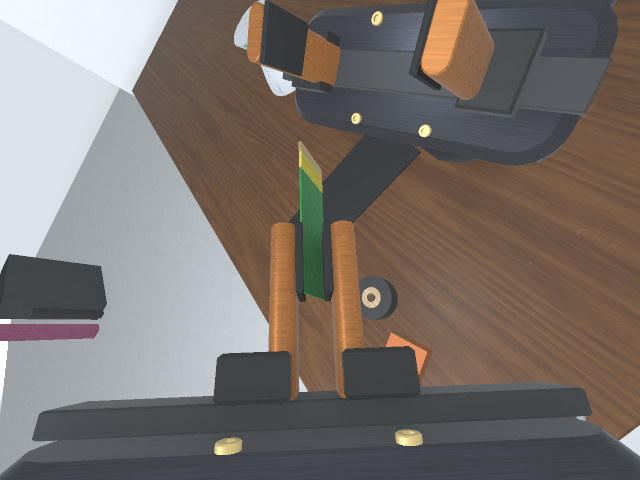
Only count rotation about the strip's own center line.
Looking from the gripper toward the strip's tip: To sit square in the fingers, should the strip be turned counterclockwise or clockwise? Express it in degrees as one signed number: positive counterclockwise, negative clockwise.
-23
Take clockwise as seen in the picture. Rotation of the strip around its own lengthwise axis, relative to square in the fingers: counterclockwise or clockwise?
Counterclockwise
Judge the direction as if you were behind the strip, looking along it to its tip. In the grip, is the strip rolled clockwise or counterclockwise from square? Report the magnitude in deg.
Counterclockwise, 23 degrees
